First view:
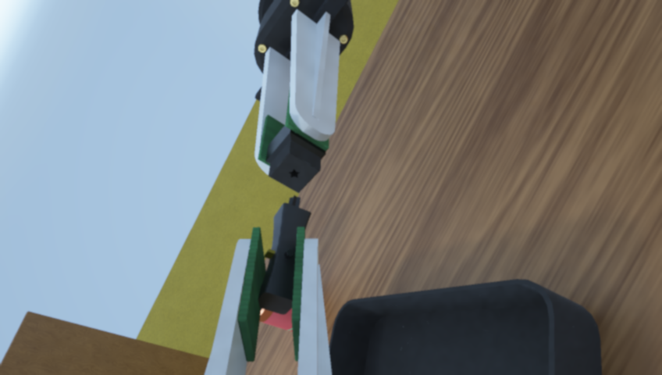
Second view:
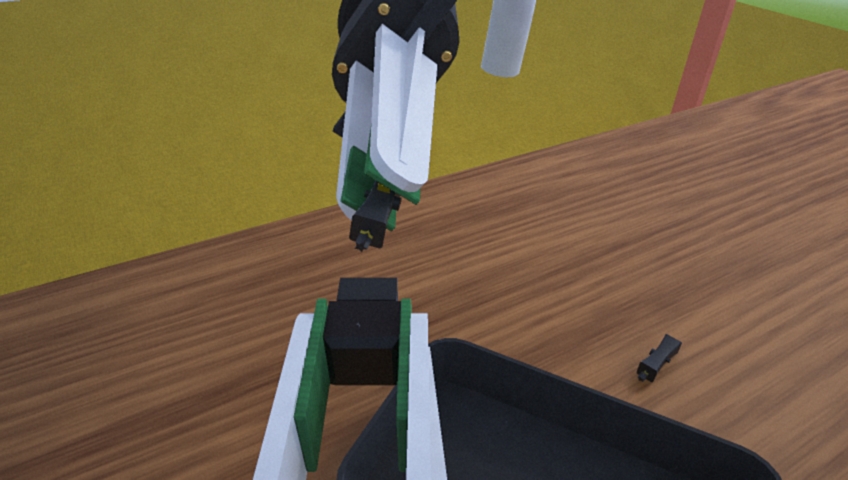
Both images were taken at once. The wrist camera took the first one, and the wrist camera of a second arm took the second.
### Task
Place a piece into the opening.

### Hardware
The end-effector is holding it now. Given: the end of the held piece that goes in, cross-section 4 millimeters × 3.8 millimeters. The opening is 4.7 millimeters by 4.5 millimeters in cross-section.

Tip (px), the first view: [295, 198]
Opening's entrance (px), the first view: [294, 173]
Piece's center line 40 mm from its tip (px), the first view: [275, 302]
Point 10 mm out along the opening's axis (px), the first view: [292, 190]
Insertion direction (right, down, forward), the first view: [-0.01, -0.64, 0.77]
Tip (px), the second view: [360, 247]
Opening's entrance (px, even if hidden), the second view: [370, 296]
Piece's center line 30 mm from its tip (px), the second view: [385, 191]
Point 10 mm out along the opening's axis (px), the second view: [372, 271]
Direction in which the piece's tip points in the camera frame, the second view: [-0.20, 0.61, -0.77]
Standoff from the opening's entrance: 19.3 mm
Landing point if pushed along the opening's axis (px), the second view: [354, 293]
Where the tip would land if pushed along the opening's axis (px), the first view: [298, 165]

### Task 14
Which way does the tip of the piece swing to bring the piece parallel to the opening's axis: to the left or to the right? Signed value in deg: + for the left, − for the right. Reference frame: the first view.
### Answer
5.4

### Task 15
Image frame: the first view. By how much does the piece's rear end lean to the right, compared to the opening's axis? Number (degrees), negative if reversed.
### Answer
-5.4

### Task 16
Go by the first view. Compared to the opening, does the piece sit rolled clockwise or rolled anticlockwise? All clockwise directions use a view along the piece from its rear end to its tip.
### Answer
Anticlockwise

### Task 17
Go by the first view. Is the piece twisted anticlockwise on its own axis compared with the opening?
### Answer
Yes

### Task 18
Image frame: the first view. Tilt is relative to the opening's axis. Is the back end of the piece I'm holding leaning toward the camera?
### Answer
No.

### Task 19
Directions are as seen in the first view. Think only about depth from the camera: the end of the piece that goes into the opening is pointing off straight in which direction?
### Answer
Toward the camera

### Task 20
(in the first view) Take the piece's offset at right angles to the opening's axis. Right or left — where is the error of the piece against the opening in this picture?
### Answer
Right

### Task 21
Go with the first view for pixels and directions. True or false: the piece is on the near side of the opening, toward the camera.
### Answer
True

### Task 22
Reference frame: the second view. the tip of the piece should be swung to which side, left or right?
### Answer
right

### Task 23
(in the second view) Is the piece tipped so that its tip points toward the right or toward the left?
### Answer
Its tip points toward the left.
